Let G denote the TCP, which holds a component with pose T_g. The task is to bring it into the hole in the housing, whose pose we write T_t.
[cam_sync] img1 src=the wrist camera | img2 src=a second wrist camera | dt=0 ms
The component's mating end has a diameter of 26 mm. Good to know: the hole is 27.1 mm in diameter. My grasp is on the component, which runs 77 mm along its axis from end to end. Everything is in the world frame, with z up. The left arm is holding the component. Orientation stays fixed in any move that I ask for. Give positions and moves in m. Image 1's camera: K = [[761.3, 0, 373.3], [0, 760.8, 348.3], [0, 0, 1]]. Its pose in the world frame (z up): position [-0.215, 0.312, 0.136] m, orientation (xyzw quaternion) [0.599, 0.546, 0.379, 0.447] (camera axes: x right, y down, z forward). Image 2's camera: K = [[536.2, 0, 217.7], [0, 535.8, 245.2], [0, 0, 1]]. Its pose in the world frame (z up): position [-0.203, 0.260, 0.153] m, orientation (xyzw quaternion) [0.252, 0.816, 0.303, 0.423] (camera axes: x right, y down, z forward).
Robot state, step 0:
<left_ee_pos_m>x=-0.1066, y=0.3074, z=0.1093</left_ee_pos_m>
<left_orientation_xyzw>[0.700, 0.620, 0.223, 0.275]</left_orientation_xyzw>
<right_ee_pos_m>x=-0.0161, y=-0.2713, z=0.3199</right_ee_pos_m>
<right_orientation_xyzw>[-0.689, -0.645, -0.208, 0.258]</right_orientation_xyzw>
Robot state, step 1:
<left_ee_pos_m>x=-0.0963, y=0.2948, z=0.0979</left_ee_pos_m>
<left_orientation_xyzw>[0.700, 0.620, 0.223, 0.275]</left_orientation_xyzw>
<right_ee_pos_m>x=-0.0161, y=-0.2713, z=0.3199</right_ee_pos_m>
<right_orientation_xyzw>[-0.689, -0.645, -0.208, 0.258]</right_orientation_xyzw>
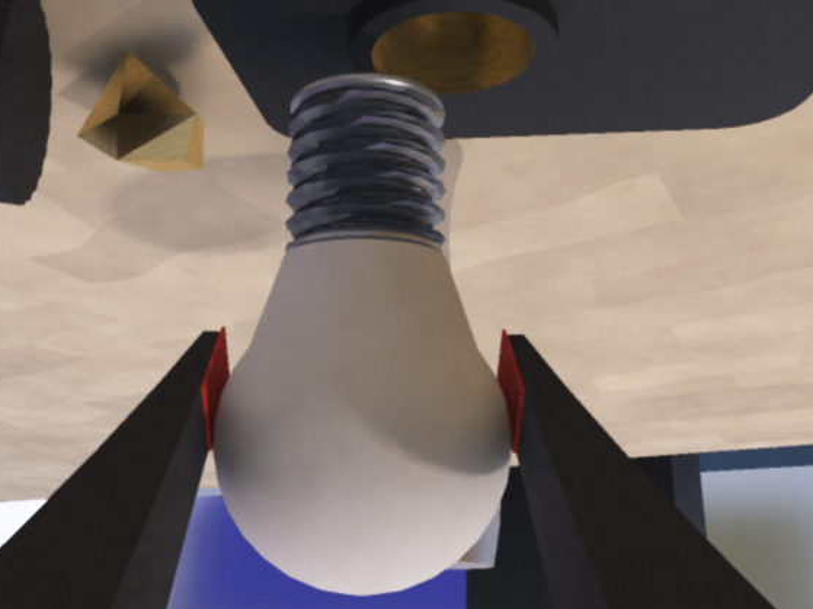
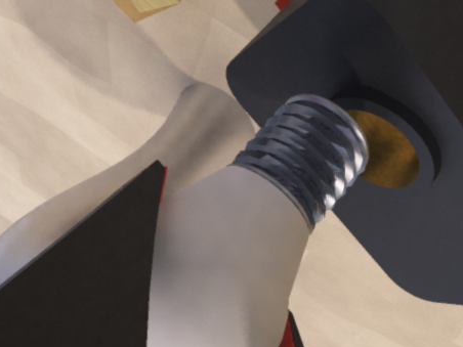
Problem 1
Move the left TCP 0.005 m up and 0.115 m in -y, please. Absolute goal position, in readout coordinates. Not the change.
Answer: x=-0.0963, y=0.1798, z=0.1029
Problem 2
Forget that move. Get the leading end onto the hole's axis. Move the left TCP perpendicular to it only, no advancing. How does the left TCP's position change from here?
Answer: x=0.0032, y=0.0139, z=-0.0006
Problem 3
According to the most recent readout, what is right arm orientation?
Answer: [-0.689, -0.645, -0.208, 0.258]
